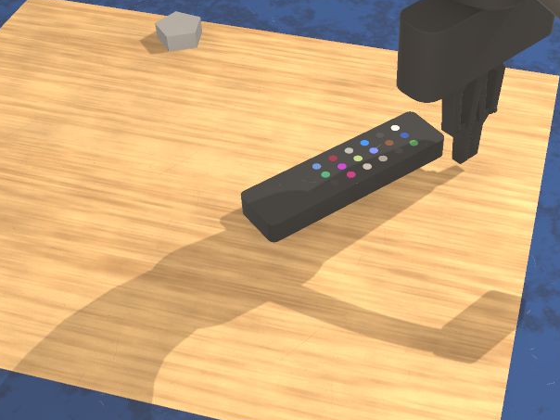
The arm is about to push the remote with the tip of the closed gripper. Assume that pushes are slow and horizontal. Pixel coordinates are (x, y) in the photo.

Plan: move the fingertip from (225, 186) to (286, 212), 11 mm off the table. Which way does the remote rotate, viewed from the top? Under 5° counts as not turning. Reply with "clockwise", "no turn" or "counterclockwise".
counterclockwise
